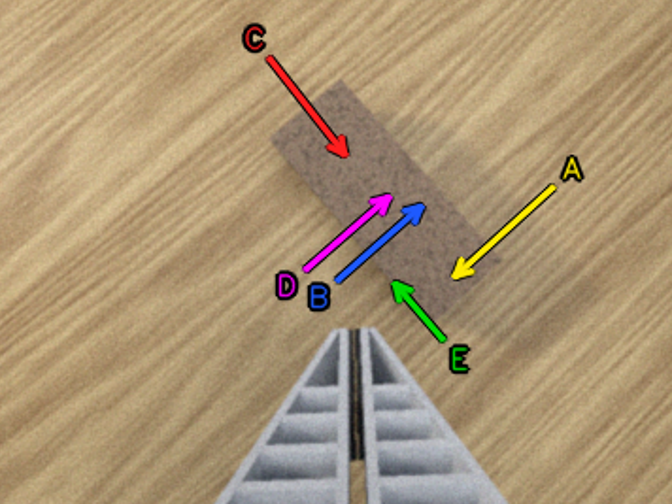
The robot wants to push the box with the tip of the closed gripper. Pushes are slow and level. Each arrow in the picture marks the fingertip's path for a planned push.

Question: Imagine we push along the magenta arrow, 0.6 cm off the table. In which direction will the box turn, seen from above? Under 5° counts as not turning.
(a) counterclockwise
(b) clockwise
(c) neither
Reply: c
